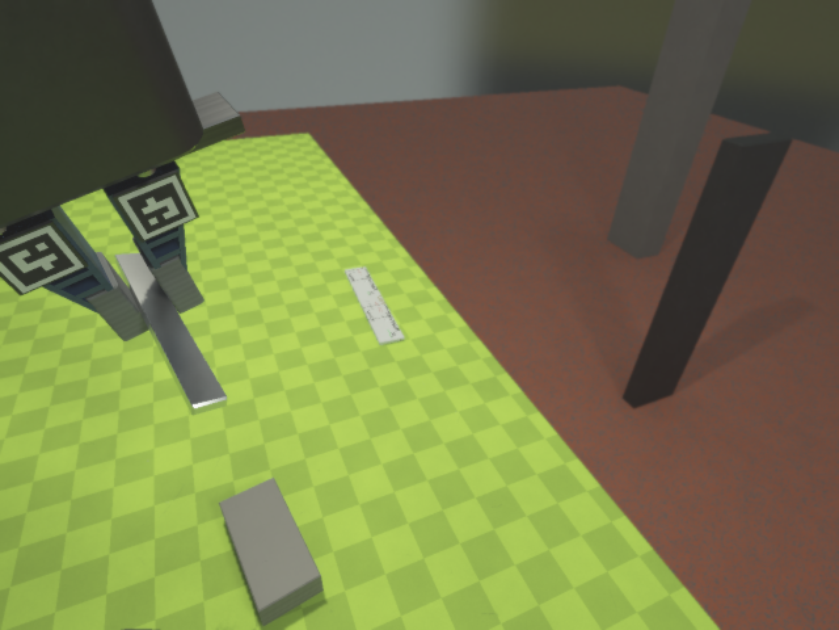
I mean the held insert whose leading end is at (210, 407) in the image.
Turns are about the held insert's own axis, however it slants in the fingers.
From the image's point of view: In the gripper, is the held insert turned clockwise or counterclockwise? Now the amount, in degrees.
25° clockwise
